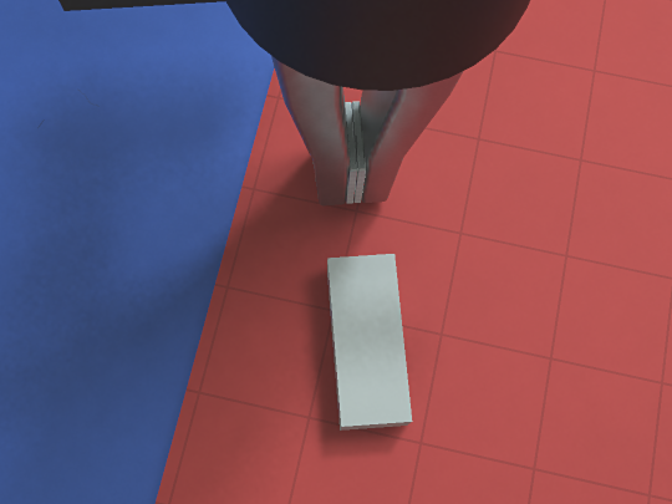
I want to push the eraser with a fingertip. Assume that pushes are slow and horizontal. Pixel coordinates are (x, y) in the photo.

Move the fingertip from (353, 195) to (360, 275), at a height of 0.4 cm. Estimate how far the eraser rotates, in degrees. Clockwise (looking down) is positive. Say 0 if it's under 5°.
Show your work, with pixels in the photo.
In the photo, it goes mostly down.
The center of mass is at (367, 341).
The push's line passes through the center of mass.
Pushing down, through the center of mass, slides it with almost no turn.
Answer: 0
